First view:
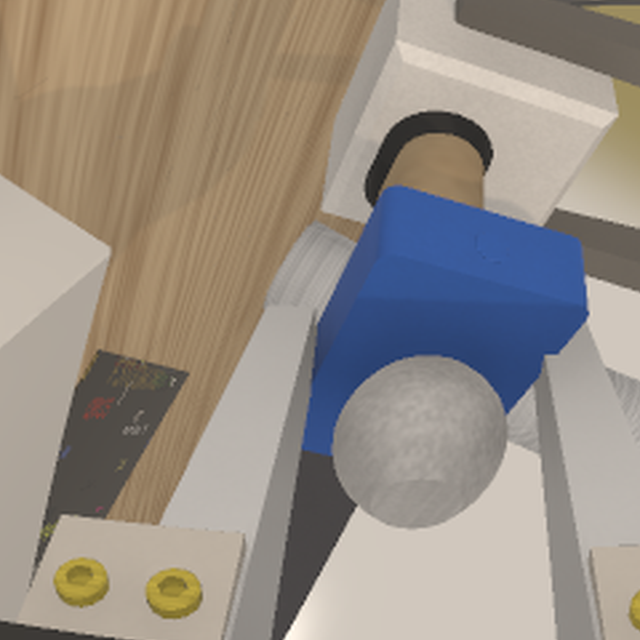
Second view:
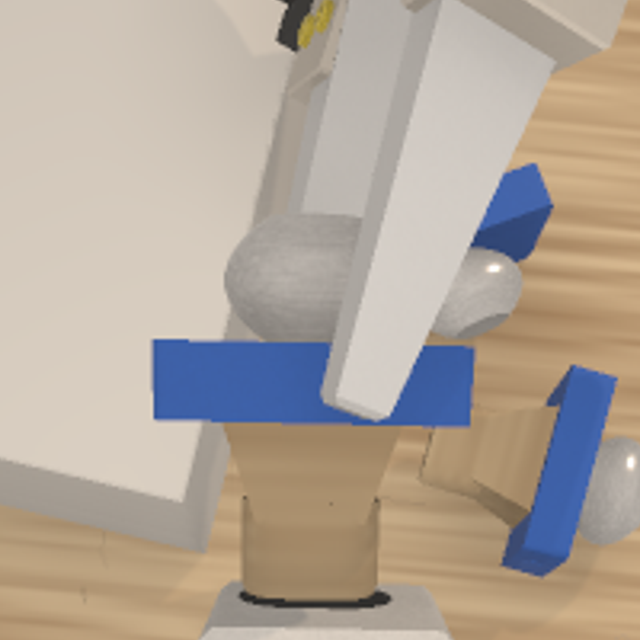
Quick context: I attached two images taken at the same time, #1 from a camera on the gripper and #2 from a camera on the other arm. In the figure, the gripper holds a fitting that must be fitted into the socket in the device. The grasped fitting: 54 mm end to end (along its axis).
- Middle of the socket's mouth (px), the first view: (427, 172)
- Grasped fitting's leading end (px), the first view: (429, 182)
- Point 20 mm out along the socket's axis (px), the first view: (423, 272)
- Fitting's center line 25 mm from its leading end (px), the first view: (423, 311)
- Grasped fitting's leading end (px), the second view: (309, 591)
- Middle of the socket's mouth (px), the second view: (315, 596)
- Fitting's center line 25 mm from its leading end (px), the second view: (312, 428)
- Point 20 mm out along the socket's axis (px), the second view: (317, 468)
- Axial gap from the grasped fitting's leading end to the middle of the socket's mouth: 1 mm
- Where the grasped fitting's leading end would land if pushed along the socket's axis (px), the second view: (309, 597)
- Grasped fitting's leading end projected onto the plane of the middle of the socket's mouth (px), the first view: (429, 177)

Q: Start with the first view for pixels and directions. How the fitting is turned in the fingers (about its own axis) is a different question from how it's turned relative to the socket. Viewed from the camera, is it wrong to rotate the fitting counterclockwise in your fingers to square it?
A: No

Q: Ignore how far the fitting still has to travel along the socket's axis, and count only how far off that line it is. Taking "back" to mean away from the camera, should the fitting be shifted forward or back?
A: forward

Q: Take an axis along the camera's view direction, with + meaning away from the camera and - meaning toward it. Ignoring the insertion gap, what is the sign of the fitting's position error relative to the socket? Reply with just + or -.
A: +
